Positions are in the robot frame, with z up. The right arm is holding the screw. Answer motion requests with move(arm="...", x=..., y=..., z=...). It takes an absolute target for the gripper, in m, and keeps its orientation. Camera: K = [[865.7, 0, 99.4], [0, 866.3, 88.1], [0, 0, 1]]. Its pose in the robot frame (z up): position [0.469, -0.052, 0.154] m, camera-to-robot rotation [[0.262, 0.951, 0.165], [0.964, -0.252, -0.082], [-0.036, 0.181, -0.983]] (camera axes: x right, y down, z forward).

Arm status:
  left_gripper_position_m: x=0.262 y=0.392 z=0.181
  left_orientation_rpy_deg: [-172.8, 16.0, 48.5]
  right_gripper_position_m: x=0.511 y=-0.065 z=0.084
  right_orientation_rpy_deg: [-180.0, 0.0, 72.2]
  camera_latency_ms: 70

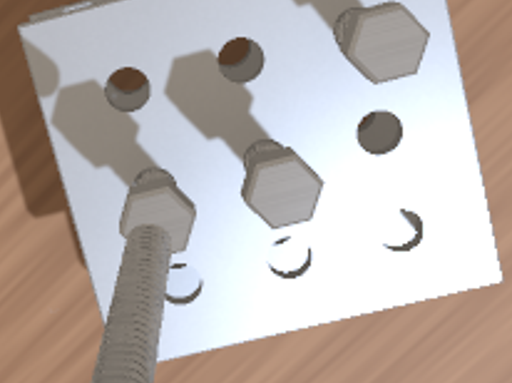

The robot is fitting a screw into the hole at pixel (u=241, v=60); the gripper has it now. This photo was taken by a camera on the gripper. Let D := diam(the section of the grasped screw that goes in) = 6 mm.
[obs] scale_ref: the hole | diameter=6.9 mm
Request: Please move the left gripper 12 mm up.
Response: move(arm="left", x=0.262, y=0.392, z=0.193)
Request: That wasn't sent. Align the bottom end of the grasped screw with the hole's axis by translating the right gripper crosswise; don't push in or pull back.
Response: move(arm="right", x=0.495, y=-0.046, z=0.084)
